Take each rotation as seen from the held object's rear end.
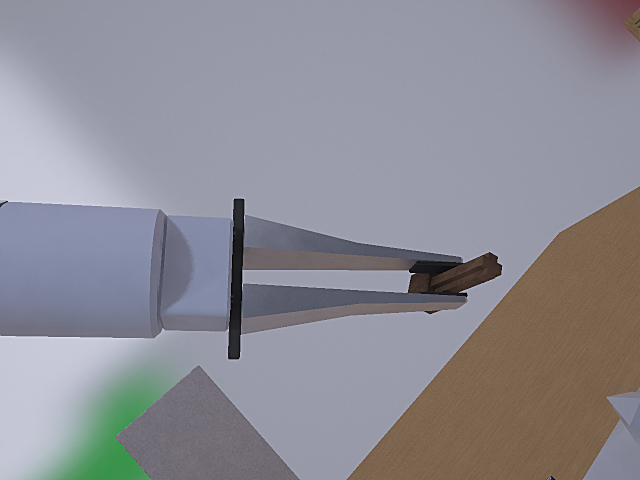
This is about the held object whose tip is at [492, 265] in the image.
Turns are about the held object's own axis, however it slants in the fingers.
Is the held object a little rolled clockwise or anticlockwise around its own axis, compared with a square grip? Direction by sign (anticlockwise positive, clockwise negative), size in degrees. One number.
17
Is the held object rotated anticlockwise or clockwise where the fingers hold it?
anticlockwise
